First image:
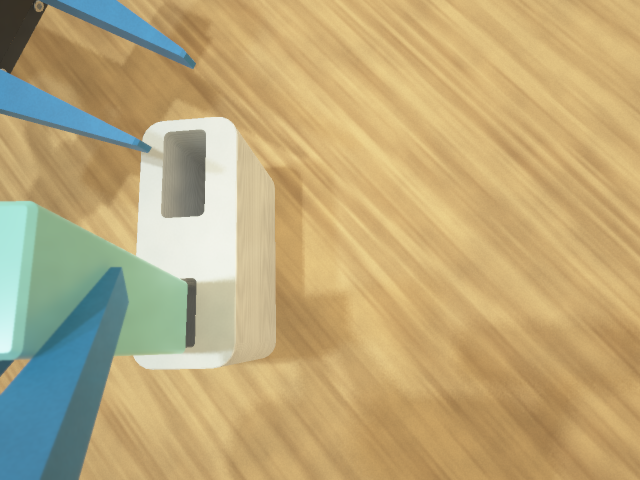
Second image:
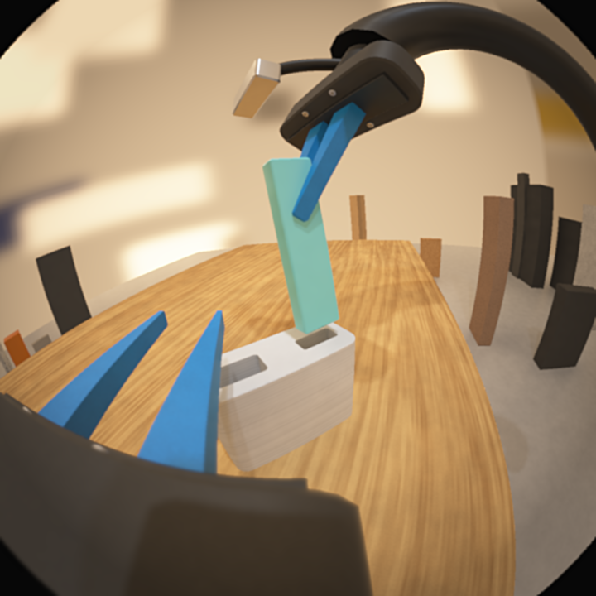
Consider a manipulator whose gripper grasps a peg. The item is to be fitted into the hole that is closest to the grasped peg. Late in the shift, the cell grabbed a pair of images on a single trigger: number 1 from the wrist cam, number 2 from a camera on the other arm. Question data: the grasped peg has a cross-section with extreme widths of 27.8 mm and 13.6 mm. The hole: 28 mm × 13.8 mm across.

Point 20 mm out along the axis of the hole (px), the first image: (157, 310)
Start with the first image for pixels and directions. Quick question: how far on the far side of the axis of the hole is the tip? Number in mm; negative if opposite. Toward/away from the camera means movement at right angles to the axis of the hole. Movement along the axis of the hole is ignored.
-0.4
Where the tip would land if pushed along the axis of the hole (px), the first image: (179, 318)
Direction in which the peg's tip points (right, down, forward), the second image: [0.19, 0.94, 0.28]
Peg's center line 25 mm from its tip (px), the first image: (147, 312)
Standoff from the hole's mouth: 9.6 mm
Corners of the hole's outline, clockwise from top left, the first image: (164, 279), (196, 277), (194, 347), (161, 348)
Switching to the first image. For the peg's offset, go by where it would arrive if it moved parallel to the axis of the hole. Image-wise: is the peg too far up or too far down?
Too far down
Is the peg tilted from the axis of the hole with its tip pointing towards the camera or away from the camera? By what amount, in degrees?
7° away
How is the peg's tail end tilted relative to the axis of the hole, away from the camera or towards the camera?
Towards
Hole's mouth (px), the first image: (179, 312)
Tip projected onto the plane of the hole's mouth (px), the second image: (319, 337)
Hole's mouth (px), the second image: (316, 338)
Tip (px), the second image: (318, 324)
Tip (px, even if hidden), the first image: (169, 317)
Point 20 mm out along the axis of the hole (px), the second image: (314, 311)
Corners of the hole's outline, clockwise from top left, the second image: (293, 341), (326, 327), (339, 334), (304, 350)
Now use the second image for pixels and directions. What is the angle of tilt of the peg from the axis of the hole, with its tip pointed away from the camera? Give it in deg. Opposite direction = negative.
-6
